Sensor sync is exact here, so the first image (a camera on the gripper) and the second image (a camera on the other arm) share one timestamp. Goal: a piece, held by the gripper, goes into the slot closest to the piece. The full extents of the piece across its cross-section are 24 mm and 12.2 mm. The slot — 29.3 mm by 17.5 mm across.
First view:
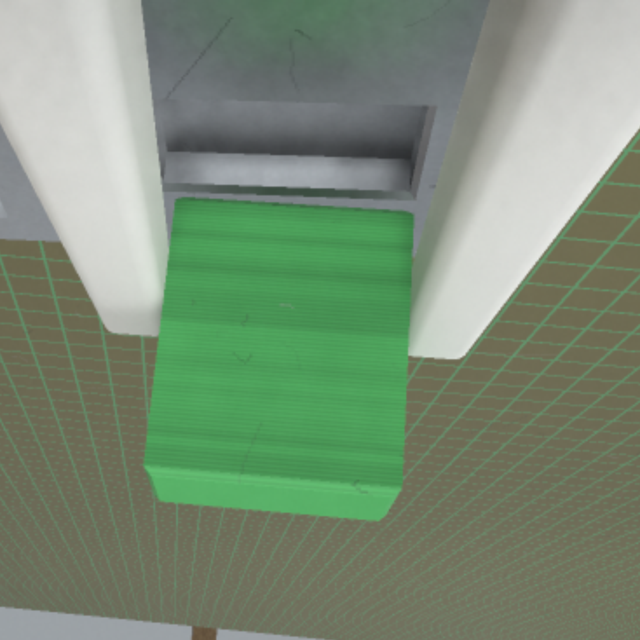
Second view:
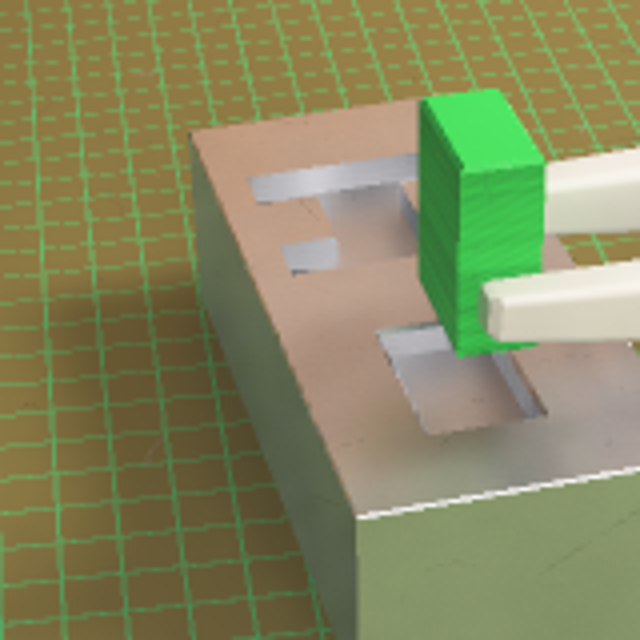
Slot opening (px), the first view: (284, 152)
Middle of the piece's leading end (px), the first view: (291, 228)
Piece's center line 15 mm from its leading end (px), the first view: (280, 360)
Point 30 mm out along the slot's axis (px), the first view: (264, 408)
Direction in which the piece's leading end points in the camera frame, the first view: [0.11, -0.95, 0.29]
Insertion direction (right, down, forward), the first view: [0.10, -0.95, 0.29]
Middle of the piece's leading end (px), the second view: (476, 314)
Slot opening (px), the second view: (458, 371)
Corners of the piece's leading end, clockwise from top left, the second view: (423, 282), (490, 273), (531, 347), (460, 357)
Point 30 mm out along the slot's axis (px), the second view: (462, 190)
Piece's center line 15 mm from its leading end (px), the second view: (478, 222)
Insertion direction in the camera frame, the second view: [0.05, 0.73, 0.68]
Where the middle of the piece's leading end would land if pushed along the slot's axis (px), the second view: (474, 374)
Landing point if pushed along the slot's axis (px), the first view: (298, 142)
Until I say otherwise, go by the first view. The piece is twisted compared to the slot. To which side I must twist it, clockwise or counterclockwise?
Counterclockwise
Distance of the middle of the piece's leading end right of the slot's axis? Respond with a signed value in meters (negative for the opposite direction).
+0.001
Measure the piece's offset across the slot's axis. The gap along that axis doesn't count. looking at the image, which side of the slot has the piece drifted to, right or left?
right
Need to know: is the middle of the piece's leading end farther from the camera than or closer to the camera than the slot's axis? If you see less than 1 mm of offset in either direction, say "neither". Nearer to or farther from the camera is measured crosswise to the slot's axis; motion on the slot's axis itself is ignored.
Closer
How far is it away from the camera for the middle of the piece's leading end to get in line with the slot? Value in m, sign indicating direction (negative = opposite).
+0.002
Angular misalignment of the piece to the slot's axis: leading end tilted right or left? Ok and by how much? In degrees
0°
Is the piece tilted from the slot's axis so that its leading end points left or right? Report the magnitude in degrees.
0°
